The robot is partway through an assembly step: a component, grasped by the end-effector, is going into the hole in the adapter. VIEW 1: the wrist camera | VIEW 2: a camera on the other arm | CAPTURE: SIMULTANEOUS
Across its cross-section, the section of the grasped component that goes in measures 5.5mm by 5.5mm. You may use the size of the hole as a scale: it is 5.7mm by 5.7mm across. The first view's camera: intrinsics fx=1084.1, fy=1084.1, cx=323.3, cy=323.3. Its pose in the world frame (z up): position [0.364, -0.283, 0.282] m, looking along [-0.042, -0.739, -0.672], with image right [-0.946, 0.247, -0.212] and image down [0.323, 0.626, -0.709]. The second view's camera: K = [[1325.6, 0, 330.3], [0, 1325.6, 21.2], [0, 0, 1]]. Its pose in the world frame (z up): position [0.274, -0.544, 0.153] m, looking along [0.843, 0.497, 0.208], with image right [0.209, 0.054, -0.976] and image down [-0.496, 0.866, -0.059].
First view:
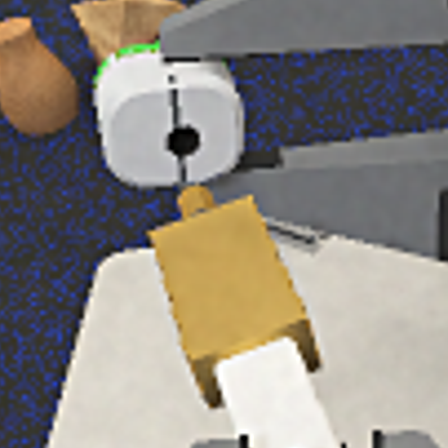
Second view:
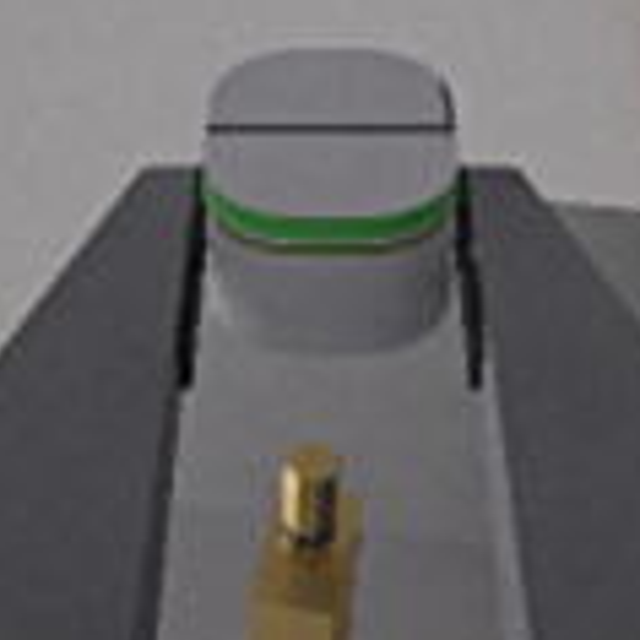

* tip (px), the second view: (313, 461)
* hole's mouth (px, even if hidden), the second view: (341, 279)
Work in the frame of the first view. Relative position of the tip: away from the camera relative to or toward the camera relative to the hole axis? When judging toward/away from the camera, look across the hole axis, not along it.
toward
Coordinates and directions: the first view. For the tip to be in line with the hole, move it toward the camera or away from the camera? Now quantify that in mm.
away, 3 mm
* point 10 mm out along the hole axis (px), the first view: (190, 166)
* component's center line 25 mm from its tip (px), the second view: (304, 615)
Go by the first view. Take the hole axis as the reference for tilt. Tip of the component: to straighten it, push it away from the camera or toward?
Toward
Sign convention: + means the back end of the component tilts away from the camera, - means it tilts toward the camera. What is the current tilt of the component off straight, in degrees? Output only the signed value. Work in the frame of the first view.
-2.4
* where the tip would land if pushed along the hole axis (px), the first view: (174, 128)
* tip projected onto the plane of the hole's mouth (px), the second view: (311, 270)
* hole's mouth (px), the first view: (183, 141)
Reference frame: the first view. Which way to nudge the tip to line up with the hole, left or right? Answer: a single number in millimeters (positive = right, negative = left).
+1
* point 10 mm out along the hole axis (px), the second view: (341, 356)
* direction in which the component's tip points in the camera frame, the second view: [0.05, -0.88, -0.48]
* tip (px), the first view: (195, 200)
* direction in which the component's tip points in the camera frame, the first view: [-0.27, -0.54, 0.80]
